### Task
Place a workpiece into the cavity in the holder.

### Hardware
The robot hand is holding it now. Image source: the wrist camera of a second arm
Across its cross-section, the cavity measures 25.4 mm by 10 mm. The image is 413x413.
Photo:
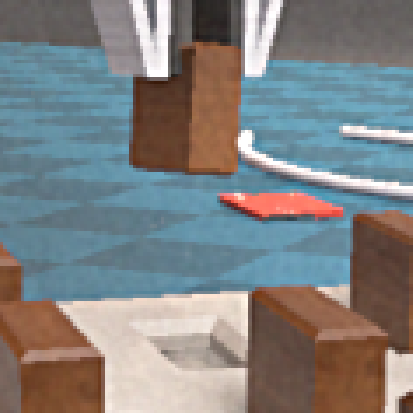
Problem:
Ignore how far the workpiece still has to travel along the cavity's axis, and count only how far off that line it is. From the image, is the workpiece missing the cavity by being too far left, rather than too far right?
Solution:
Yes
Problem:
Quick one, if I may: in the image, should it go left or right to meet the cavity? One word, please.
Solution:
right
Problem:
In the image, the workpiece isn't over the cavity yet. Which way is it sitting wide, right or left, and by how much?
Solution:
Left, 3 mm
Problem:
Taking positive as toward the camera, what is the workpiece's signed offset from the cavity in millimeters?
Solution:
-44 mm
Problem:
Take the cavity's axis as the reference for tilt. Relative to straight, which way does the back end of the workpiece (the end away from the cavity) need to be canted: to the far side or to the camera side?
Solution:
Camera side
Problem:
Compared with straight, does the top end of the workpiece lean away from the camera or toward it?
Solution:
away
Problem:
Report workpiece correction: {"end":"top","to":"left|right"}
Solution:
{"end":"top","to":"left"}
